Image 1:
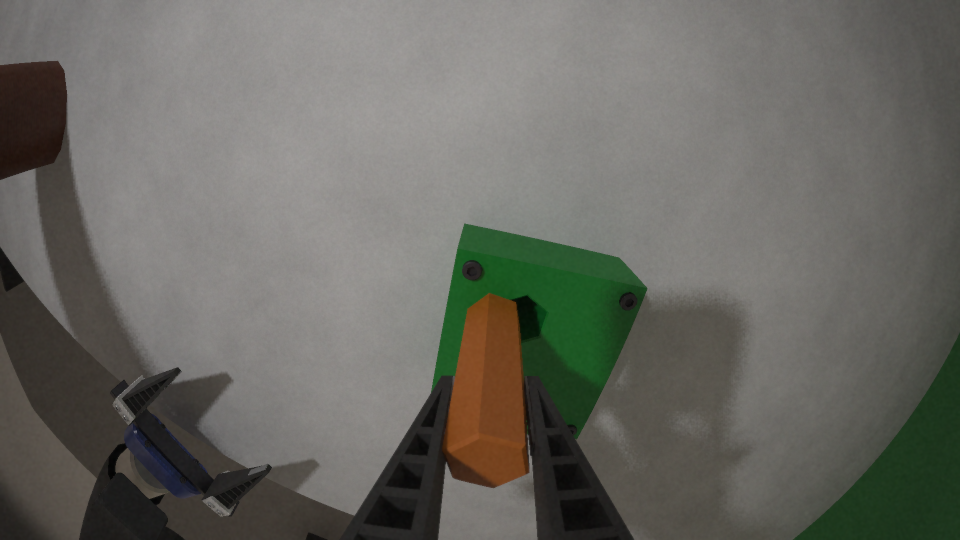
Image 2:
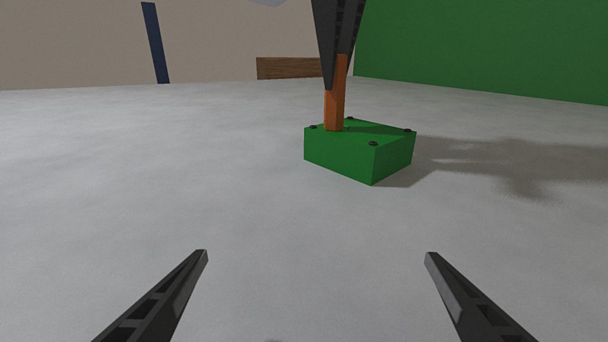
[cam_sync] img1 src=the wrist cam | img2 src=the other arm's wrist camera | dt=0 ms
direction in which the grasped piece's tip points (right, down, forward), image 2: [0.00, 0.90, 0.43]
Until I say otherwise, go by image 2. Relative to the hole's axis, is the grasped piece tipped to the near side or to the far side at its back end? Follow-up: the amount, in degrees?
1° to the near side
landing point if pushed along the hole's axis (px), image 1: (494, 316)
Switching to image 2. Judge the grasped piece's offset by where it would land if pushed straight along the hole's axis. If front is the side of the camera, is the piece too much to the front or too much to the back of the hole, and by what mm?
Too much to the front, 6.5 mm.
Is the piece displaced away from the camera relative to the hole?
No
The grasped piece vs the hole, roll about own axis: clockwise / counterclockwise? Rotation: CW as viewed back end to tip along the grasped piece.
counterclockwise
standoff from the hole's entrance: 0.4 mm
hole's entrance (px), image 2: (339, 127)
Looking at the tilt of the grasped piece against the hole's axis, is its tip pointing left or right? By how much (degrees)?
1° right
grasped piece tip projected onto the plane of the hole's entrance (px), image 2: (333, 129)
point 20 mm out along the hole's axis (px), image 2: (341, 103)
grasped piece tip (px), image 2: (333, 128)
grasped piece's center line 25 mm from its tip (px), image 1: (491, 364)
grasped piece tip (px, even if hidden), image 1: (494, 316)
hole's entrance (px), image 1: (520, 321)
